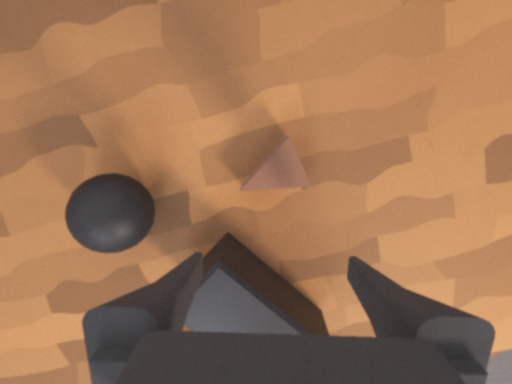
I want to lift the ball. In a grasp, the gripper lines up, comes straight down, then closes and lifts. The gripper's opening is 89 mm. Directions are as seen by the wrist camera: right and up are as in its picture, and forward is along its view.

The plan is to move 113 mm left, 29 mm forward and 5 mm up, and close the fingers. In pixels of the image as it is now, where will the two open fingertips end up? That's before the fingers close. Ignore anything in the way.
(53, 246) and (176, 249)

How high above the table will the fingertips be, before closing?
36 mm

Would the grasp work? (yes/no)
no
